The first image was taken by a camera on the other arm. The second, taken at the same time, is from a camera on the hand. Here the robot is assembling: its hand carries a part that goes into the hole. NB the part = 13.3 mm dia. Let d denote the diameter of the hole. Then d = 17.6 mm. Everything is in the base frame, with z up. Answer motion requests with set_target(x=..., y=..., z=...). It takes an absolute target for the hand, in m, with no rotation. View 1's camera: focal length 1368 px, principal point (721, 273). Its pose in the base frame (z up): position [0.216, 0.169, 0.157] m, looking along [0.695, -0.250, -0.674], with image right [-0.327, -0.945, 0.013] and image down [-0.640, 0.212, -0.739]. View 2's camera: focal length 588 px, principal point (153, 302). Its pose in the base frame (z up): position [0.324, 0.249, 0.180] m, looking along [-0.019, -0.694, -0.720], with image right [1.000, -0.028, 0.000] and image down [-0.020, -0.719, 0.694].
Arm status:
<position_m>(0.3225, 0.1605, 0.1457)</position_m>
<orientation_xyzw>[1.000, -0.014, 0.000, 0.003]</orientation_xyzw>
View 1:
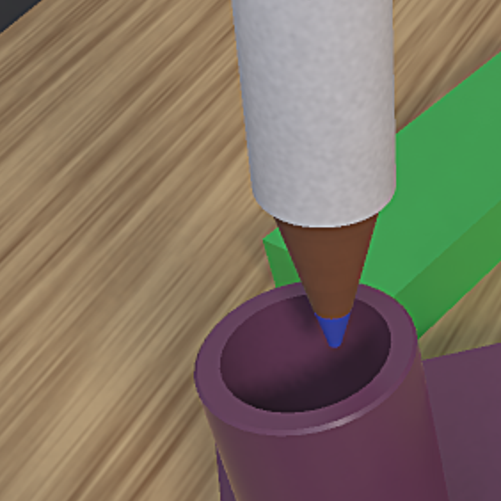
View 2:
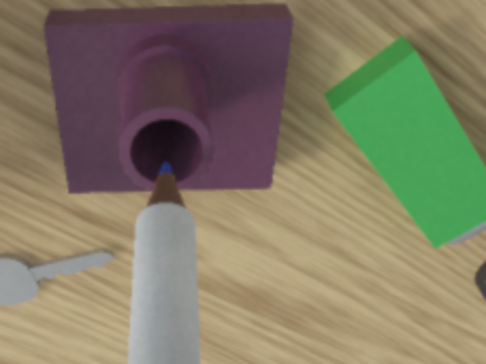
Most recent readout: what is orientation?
[1.000, -0.014, 0.000, 0.003]
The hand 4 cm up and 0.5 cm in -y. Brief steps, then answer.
Now at (0.3225, 0.1605, 0.1457)
Move by (0.0000, -0.0050, 0.0400)
x: 0.3225 + 0.0000 = 0.3225
y: 0.1605 - 0.0050 = 0.1555
z: 0.1457 + 0.0400 = 0.1857
Answer: set_target(x=0.3225, y=0.1555, z=0.1857)
